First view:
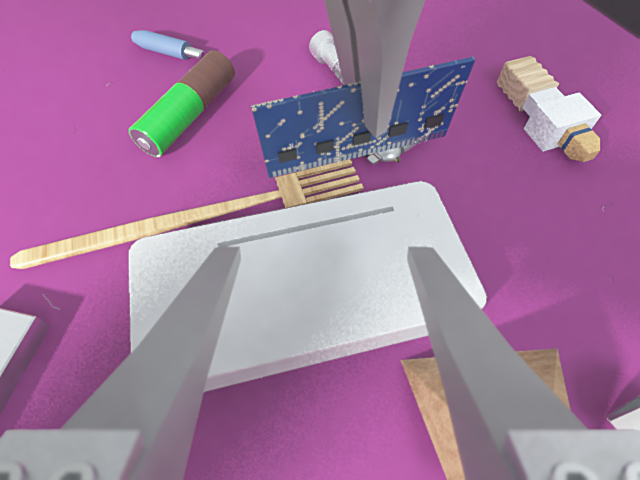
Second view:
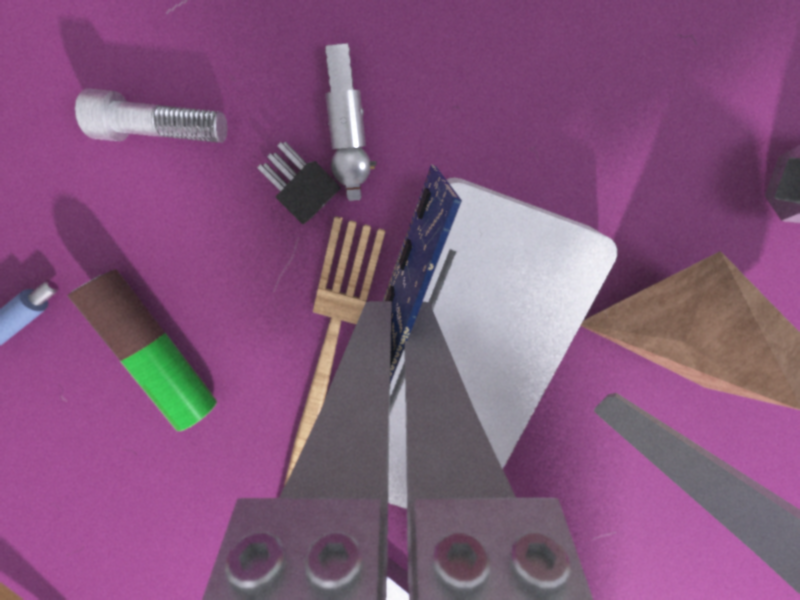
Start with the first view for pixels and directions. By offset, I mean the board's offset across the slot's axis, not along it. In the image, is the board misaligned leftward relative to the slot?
No

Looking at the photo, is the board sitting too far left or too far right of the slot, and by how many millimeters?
Too far right, 19.4 mm

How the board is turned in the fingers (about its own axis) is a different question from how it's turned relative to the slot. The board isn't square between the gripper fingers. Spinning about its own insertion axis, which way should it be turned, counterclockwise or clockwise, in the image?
counterclockwise

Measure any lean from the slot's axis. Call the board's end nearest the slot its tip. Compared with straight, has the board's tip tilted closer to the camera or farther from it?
Farther from the camera.

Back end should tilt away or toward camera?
away

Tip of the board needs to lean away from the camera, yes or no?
No

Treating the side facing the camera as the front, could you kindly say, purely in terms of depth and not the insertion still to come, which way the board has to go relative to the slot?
Toward the front

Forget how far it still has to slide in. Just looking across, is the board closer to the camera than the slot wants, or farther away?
farther away

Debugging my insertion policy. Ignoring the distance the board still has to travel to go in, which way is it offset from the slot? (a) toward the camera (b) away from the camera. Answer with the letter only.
b
